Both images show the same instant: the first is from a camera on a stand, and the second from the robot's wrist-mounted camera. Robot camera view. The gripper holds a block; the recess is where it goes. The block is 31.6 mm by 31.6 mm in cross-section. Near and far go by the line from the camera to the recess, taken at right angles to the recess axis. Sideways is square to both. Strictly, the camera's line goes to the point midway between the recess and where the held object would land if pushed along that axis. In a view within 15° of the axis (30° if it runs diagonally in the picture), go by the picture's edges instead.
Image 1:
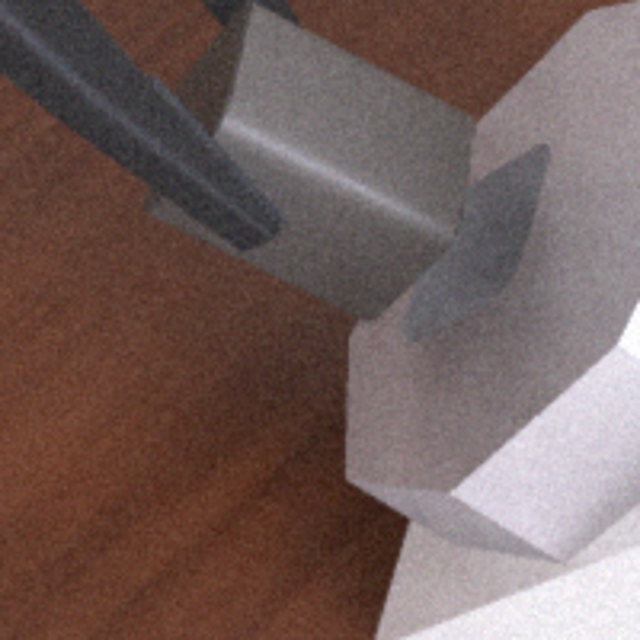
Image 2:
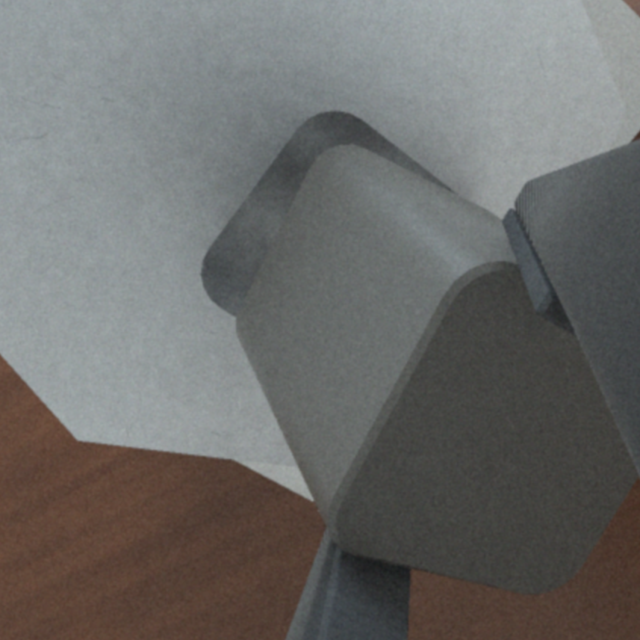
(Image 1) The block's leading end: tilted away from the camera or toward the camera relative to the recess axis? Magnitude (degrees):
3.2° toward

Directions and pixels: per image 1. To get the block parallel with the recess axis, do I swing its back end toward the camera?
yes

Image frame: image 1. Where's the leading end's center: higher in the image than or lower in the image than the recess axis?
lower

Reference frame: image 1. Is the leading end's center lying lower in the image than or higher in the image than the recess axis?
lower

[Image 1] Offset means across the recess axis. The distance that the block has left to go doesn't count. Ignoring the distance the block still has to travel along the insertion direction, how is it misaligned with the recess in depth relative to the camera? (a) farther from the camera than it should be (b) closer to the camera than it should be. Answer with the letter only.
a

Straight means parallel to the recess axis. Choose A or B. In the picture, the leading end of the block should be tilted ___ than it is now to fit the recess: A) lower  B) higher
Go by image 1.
A

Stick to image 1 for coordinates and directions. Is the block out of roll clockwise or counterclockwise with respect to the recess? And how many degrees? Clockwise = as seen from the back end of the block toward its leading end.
9.8° counterclockwise

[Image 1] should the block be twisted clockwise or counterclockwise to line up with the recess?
clockwise

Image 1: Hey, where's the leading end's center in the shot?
(421, 221)

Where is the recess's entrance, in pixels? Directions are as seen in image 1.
(474, 244)

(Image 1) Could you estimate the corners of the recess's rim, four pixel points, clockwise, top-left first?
(440, 204), (557, 132), (512, 289), (393, 354)

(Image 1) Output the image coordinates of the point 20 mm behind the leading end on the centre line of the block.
(324, 172)

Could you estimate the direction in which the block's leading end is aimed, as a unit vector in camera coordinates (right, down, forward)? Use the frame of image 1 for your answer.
[0.88, 0.40, 0.26]

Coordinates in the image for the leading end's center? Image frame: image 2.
(374, 280)

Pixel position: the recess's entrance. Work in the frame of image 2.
(348, 255)

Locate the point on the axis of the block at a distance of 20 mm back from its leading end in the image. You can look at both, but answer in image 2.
(426, 339)

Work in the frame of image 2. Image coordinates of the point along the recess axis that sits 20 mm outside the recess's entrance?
(375, 304)

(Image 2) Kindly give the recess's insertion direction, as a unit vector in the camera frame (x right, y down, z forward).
[-0.26, -0.38, 0.88]

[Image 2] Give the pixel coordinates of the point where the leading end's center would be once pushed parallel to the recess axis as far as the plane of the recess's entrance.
(359, 257)

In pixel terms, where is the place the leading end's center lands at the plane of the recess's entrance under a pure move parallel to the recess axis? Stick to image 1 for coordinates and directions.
(468, 251)

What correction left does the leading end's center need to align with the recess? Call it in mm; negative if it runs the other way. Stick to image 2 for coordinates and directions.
1.4

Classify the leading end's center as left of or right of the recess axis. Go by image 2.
right
